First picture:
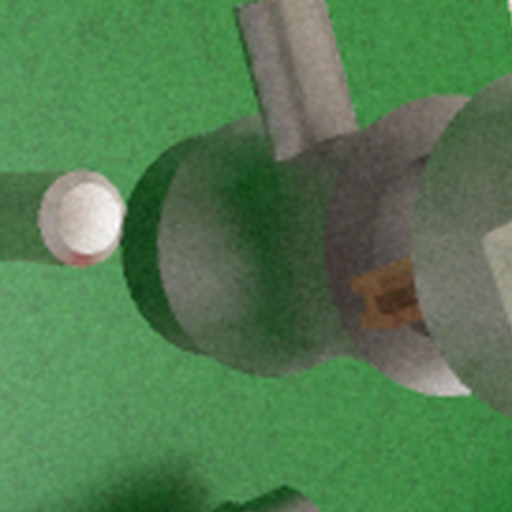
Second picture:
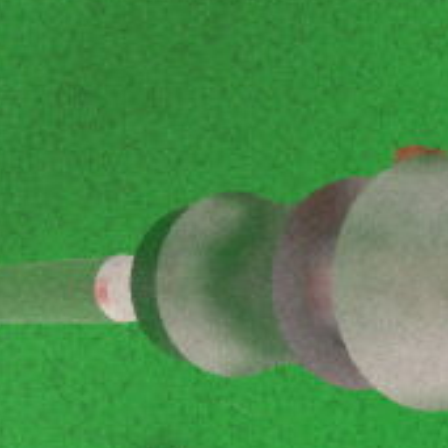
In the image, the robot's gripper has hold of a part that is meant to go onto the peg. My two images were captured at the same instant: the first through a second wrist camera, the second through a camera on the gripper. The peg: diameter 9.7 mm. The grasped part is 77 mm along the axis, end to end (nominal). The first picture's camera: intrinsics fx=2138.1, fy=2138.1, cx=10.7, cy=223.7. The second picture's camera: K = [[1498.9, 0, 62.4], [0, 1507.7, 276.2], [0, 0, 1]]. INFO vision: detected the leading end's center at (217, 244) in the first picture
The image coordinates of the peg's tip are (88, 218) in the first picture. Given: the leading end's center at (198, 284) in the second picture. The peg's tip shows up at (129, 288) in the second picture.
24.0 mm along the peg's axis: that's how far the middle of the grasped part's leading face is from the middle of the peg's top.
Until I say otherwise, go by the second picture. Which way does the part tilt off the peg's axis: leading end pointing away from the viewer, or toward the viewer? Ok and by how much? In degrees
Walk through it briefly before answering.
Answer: Leading end at (198, 284)
30 mm back along its center line: (338, 283)
If it were straight, that would be at (334, 277)
The difference has a component of 3.7 px away from the viewer
At about 7.67 px/mm, that's 3.7 / 7.67 = 0.5 mm
Its tail end leans asin(0.5 / 30) = 1° that way, so its leading end points toward the viewer
=> 1° toward
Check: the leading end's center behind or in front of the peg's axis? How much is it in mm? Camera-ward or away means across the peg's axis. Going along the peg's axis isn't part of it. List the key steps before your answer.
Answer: The second picture: leading end at (198, 284), peg at (129, 288)
The first picture: leading end at (217, 244), peg at (88, 218)
Let g be the gap along the axis, d the offset away from the second picture's camera, and s the offset downward in the second picture
s ≈ 0.0 mm
In the second picture it looks 8.8 mm out along the axis: 0.45 g + 0.89 d = 8.8
In the first picture it looks 11.6 mm out along the axis: 0.45 g - 0.4 d + 0.8 s = 11.6
Solving: g = 23.8 mm, d = -2.2 mm
=> 2.2 mm in front
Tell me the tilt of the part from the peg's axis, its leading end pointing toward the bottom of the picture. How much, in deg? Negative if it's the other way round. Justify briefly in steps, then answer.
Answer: Leading end at (198, 284)
30 mm back along its center line: (338, 283)
If it were straight, that would be at (334, 277)
The difference has a component of 6.1 px toward the bottom of the picture
At about 9.22 px/mm, that's 6.1 / 9.22 = 0.7 mm
Its tail end leans asin(0.7 / 30) = 1° that way, so its leading end points toward the top of the picture
=> -1
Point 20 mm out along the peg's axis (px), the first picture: (187, 221)
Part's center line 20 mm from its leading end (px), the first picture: (344, 245)
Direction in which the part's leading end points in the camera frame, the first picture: [-0.43, 0.01, 0.90]
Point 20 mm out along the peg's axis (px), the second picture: (198, 284)
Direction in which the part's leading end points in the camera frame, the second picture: [-0.43, 0.01, 0.90]
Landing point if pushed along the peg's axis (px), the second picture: (115, 288)
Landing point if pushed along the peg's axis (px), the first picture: (96, 239)
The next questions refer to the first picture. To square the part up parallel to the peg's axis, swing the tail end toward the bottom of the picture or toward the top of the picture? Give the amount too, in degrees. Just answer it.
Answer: 1° down
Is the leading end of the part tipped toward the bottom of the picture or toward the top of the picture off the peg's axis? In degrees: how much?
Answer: 1° down
